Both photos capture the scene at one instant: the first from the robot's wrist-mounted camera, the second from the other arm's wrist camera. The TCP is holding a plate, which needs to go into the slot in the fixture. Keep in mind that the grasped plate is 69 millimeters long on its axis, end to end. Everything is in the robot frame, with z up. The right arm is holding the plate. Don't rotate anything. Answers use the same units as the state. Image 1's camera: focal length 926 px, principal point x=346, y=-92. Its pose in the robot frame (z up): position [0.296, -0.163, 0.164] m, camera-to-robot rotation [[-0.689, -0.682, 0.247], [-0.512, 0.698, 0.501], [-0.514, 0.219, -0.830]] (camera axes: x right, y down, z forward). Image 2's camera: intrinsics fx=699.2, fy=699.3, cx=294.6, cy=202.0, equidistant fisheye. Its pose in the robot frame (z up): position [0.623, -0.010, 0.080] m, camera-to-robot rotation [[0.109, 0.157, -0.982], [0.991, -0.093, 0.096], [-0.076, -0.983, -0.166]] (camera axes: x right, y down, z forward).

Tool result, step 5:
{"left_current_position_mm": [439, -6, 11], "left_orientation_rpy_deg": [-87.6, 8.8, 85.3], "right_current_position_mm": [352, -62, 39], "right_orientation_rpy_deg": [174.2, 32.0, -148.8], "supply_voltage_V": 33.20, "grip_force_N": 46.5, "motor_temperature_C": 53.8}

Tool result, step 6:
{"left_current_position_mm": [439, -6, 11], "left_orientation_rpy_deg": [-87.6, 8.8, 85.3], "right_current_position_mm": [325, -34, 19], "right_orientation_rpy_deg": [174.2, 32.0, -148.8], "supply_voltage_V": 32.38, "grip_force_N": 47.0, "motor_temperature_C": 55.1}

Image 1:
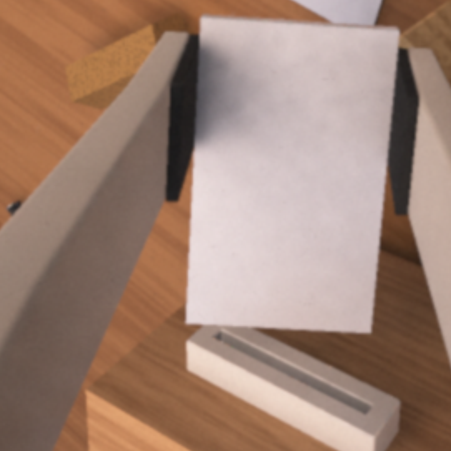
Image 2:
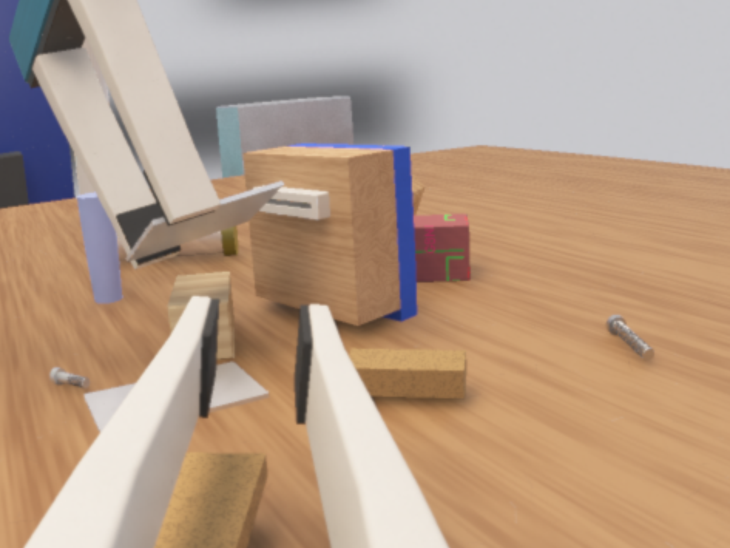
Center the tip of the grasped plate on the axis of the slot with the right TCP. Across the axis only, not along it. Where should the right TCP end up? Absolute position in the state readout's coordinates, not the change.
[324, -35, 16]
